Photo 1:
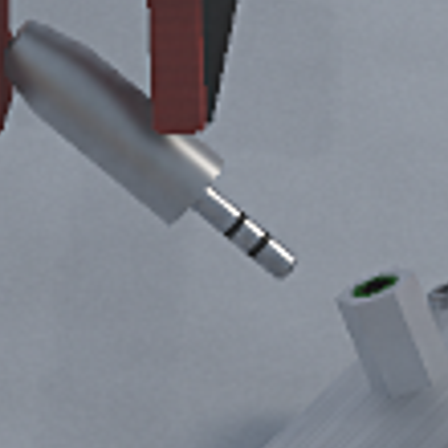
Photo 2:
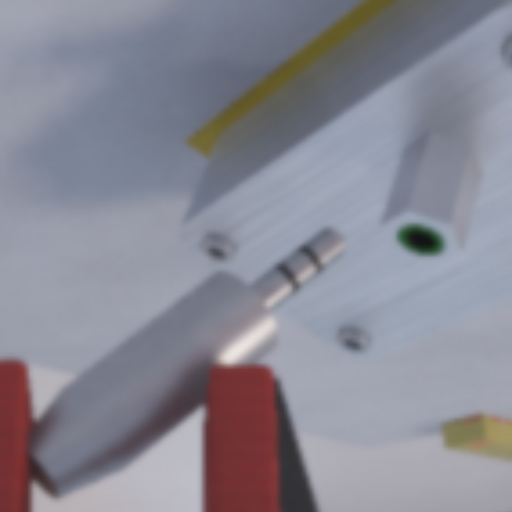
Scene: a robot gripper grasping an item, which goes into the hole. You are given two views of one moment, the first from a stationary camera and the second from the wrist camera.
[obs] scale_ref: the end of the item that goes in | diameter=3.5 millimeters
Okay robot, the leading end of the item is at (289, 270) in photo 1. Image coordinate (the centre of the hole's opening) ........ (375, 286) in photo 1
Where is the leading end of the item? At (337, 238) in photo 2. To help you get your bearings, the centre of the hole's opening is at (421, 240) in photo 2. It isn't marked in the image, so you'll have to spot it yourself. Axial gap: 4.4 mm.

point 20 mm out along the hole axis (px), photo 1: (311, 128)
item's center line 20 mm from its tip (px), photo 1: (155, 158)
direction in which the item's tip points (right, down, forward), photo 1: [0.77, 0.64, 0.04]
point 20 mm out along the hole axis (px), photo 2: (375, 393)
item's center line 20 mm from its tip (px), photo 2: (200, 345)
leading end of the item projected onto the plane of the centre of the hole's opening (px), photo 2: (347, 206)
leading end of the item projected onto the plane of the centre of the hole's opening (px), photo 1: (303, 304)

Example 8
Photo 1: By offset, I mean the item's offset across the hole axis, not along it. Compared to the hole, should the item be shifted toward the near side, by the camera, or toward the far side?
Toward the near side, 3.1 mm.

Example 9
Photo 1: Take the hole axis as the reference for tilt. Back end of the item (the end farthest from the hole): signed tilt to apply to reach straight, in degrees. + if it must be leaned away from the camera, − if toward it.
-6°

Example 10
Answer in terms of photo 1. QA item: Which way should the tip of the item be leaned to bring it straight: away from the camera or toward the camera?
The tip should be leaned 6° away from the camera.

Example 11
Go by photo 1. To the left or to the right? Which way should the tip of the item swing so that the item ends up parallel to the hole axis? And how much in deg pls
28° left

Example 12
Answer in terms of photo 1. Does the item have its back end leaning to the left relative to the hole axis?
yes
